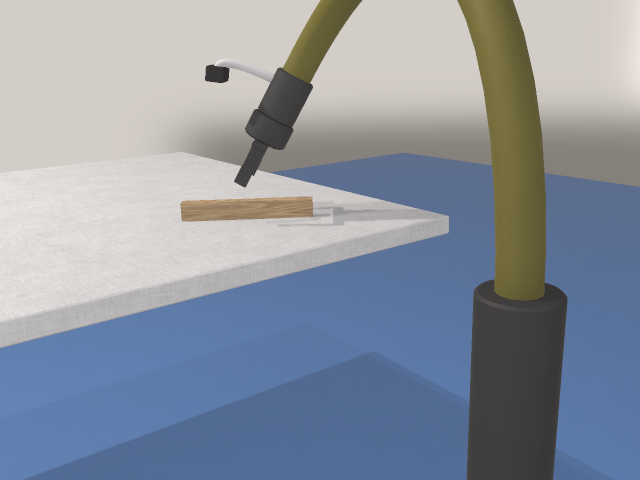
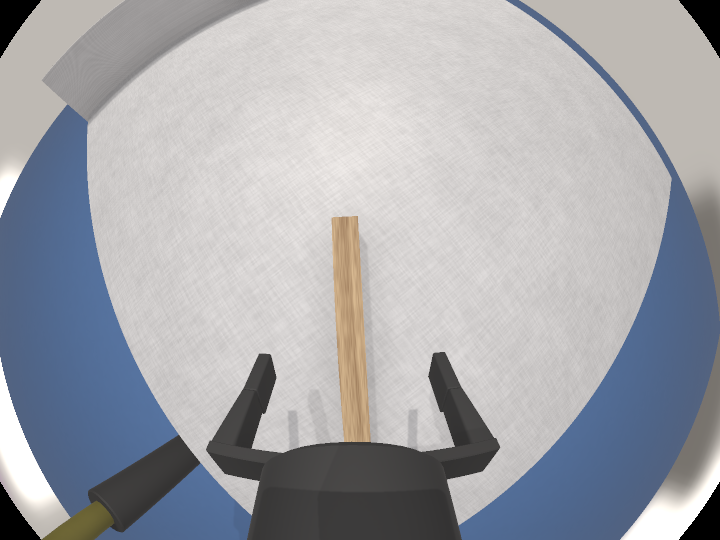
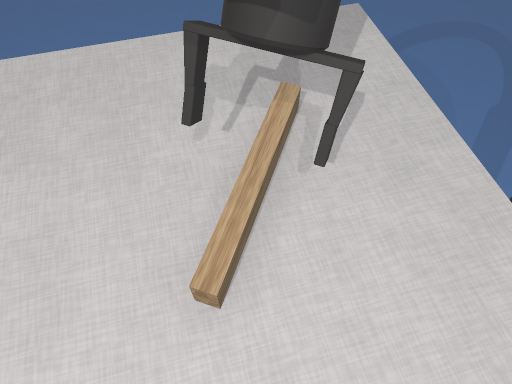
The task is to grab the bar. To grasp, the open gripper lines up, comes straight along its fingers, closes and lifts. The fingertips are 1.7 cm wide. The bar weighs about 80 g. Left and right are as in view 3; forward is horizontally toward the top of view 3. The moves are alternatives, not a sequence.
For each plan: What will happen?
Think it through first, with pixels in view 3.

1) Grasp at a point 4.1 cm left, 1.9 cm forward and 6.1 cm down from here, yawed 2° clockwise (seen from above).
Open fingertips: (163, 153) and (256, 187)
Their height above the table: 0.6 cm
Way in: a finger hits the bar at (275, 150).
Answer: A finger hits the bar on the way in.

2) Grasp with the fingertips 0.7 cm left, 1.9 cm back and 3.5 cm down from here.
Open fingertips: (190, 170) and (301, 207)
Their height above the table: 3.2 cm
Way in: clear.
The fingers overlap it by 0.4 cm from their tips.
Width at the pads: 2.0 cm
Once gripped, the pads press on it head-on.
Weight: about 80 g
Center of mass: (255, 179)
The pads can hold that.
Answer: It's held firmly, and lifts cleanly.

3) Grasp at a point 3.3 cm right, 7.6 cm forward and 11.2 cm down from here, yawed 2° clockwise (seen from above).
Open fingertips: (245, 143) and (325, 169)
Their height above the table: -4.6 cm
Way in: a finger hits the table at (252, 88).
Answer: A finger hits the table on the way in.

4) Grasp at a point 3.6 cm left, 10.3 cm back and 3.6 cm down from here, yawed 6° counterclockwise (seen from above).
Open fingertips: (134, 276) and (268, 313)
Their height above the table: 3.0 cm
Way in: clear.
The fingers overlap it by 0.5 cm from their tips.
Width at the pads: 2.0 cm
Once gripped, the pads press on it head-on.
Weight: about 80 g
Center of mass: (255, 179)
The pads can hold that.
Answer: It's held firmly, and lifts cleanly.

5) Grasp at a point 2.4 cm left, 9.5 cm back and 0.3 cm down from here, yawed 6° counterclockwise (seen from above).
Open fingertips: (141, 246) and (290, 284)
Their height above the table: 6.3 cm
Way in: clear.
Between the pads: nothing. They close 5.6 cm to the side of it.
Answer: The fingers miss it, and close on air.
